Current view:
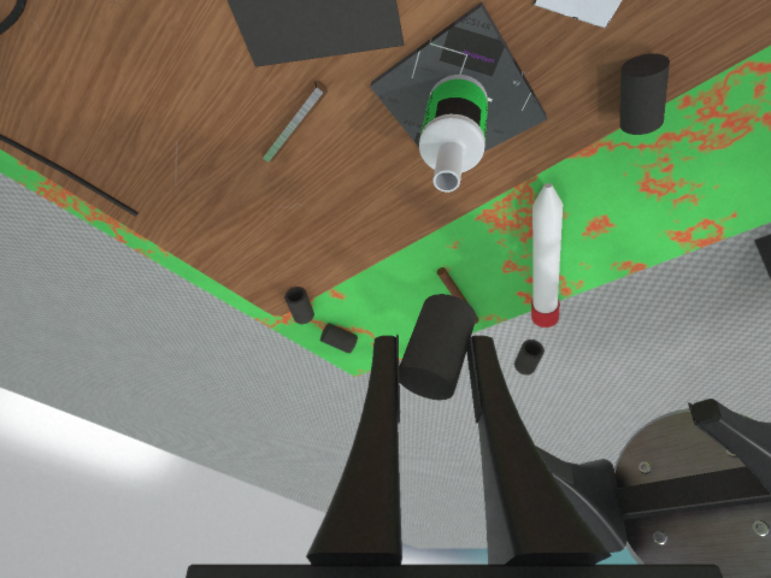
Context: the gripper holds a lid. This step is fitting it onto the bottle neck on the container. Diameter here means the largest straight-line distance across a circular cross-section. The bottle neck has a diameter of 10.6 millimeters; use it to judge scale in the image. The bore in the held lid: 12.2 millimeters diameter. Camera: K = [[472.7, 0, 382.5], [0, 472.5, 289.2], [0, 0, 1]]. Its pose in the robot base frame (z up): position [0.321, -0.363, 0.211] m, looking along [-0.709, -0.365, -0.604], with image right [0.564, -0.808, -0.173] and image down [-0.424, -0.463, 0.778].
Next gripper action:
Swing the lid's tail end 10° right, pivoting on its leading end. Shift the lid 7 mm left and 2 mm closer to the camera. Then slide it straight on.

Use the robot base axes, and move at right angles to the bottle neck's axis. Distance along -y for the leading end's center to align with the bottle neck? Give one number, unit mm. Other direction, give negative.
-6

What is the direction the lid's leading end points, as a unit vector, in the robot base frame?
[0.11, -0.14, -0.98]

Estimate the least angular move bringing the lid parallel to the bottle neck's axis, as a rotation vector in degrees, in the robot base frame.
[8, 6, 0]

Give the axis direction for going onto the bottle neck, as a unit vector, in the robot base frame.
[0.00, 0.00, -1.00]

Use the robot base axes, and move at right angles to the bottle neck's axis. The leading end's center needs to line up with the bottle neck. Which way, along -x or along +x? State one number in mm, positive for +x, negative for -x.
-2

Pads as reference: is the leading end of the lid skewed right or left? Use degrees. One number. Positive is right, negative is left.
20
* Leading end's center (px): (449, 311)
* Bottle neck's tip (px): (446, 181)
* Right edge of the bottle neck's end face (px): (460, 182)
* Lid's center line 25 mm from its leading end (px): (426, 379)
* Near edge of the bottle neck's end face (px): (447, 170)
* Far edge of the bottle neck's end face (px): (445, 192)
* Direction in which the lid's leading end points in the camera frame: [0.34, -0.75, 0.57]
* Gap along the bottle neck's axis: 61 mm
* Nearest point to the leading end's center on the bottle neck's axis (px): (428, 305)
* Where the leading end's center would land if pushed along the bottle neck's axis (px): (463, 186)
